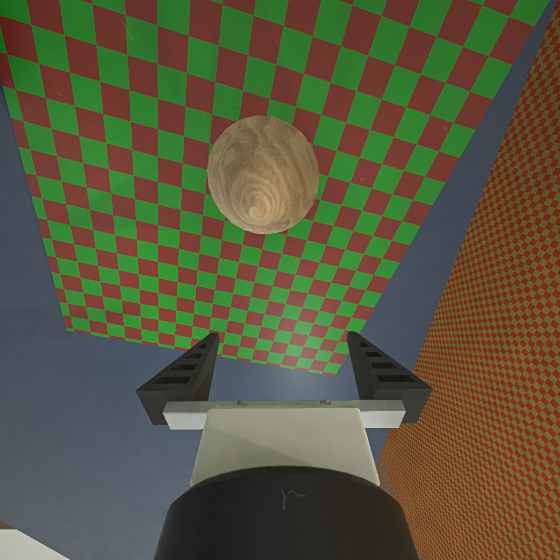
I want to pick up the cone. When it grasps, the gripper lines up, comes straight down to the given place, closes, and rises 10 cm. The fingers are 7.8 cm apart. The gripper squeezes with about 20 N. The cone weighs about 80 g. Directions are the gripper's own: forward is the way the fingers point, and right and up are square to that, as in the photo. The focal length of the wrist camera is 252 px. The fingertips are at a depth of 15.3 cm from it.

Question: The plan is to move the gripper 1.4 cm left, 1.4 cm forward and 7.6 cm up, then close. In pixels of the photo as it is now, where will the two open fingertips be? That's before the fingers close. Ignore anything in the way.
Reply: [175, 204] and [332, 202]

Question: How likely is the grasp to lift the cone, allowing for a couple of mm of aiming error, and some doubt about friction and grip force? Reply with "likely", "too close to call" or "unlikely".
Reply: too close to call
